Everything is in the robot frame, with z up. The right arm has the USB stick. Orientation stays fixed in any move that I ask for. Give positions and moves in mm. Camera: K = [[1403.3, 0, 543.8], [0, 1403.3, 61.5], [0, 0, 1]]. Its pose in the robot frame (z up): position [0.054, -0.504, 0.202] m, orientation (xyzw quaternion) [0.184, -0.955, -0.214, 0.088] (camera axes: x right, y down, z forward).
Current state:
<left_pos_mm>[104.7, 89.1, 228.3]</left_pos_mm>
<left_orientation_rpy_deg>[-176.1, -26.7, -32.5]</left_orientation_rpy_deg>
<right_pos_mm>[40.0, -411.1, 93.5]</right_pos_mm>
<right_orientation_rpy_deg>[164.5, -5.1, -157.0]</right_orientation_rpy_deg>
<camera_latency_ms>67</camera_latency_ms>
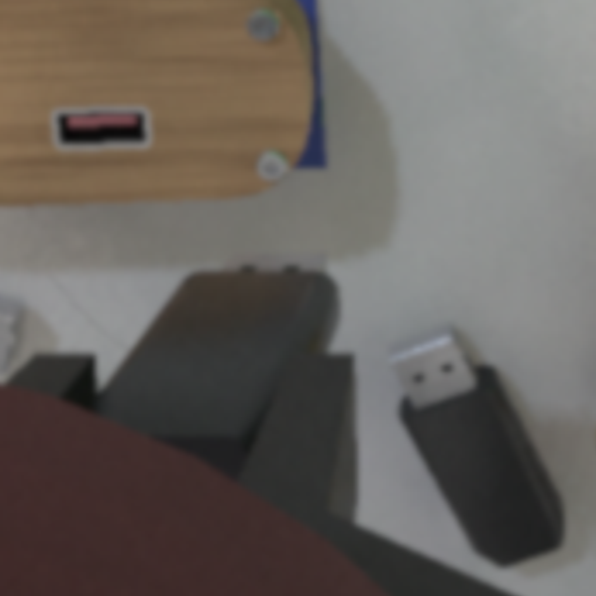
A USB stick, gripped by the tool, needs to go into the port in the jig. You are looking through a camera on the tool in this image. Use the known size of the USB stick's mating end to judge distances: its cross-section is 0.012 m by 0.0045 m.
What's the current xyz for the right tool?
[40.0, -411.1, 93.5]
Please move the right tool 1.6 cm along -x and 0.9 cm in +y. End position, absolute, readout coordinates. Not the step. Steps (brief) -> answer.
Now at [40.0, -411.1, 93.5]
Move by [-16.0, 9.0, 0.0]
x: 40.0 - 16.0 = 24.0
y: -411.1 + 9.0 = -402.1
z: 93.5 + 0.0 = 93.5
=> [24.0, -402.1, 93.5]
